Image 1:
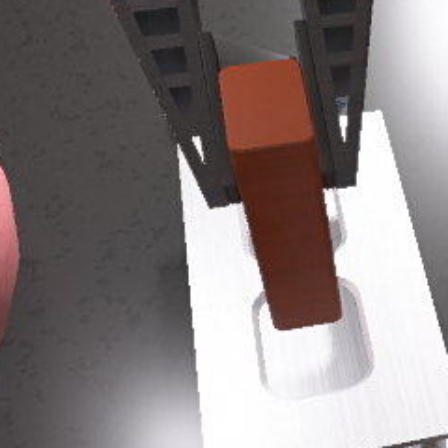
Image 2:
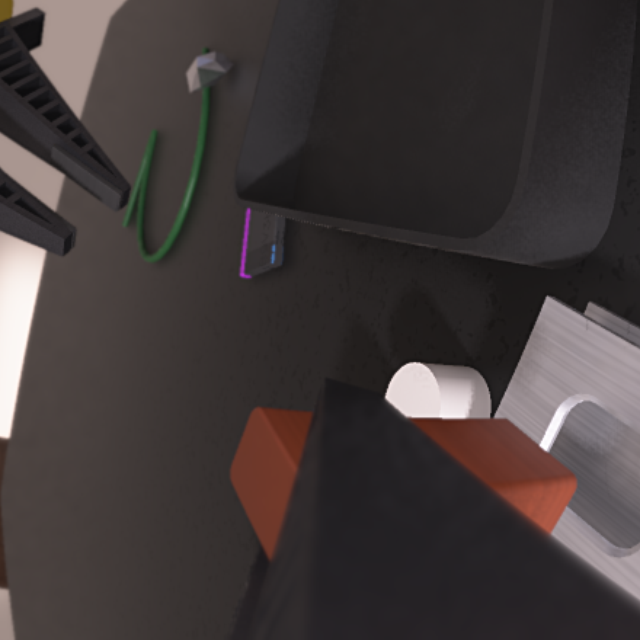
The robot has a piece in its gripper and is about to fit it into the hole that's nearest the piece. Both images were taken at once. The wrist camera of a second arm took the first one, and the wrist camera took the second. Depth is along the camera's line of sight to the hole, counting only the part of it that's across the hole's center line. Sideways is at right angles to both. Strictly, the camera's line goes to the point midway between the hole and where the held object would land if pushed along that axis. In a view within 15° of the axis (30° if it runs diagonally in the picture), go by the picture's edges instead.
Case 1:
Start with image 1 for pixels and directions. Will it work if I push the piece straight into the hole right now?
Yes. It's lined up and straight, so guide it straight in.
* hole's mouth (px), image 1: (311, 335)
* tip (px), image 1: (302, 286)
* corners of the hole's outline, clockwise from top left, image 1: (254, 292), (350, 275), (372, 380), (269, 400)
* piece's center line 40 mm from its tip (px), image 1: (269, 120)
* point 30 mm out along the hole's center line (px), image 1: (291, 233)
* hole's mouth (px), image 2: (599, 474)
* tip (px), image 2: (523, 477)
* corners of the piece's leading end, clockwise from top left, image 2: (502, 413), (582, 479), (544, 545), (472, 475)
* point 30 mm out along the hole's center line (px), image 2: (470, 489)
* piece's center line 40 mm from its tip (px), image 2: (291, 486)
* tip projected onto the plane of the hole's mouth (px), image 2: (592, 469)
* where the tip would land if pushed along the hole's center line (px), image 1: (313, 342)
